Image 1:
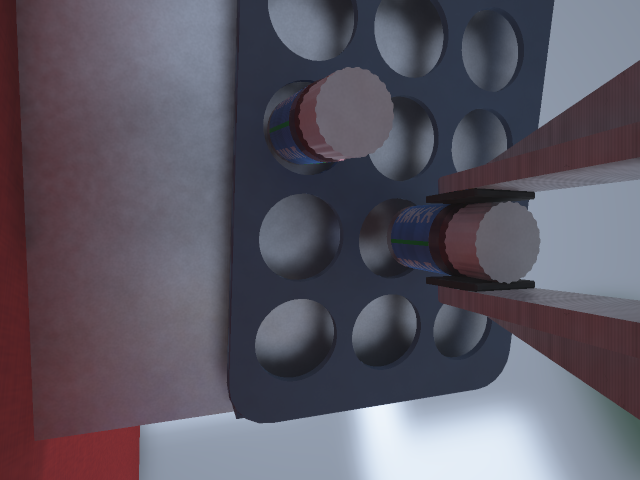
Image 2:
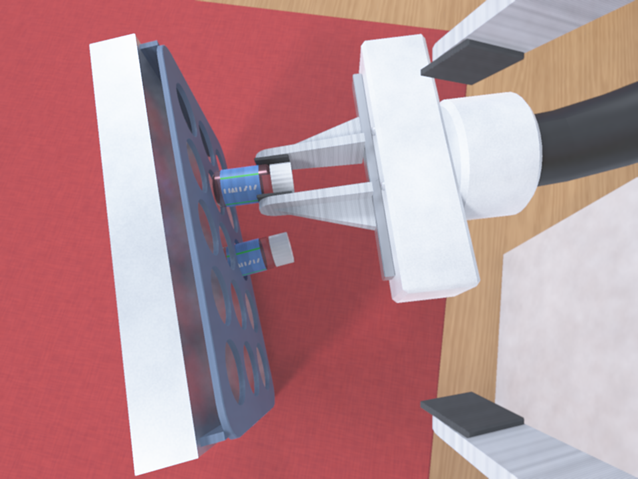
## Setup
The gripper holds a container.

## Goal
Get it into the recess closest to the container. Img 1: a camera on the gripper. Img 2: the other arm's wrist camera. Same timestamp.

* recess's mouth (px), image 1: (395, 238)
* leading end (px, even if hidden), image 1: (411, 236)
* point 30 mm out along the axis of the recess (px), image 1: (450, 254)
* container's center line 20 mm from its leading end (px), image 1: (445, 238)
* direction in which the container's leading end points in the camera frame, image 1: [-0.33, -0.04, 0.94]
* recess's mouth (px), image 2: (216, 192)
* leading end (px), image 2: (216, 189)
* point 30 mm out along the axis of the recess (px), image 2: (265, 180)
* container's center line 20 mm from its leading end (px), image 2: (249, 185)
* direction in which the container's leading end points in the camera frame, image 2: [-0.99, 0.14, -0.04]
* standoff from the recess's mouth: 1.1 mm
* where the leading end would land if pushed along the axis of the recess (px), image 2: (214, 190)
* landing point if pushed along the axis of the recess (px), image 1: (409, 236)
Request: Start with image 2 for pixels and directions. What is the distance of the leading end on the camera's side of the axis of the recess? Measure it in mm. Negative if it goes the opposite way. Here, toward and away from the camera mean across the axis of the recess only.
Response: 5.5
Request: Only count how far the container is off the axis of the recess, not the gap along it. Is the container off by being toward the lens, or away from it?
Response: Toward the lens, 5.5 mm.
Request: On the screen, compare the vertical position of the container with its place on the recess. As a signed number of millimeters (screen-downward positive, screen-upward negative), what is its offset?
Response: -1.7 mm
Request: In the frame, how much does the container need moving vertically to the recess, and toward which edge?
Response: 1.7 mm, toward the bottom edge
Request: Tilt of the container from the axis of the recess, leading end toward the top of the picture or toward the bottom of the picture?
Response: up
